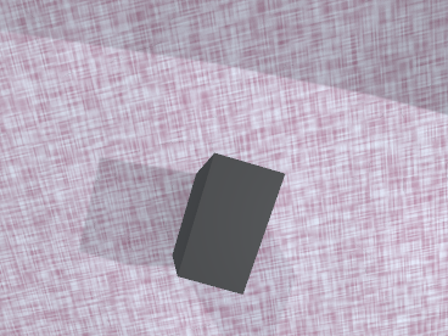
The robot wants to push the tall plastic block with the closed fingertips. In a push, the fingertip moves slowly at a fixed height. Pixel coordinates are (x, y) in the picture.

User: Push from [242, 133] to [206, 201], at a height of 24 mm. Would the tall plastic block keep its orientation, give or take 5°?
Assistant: No
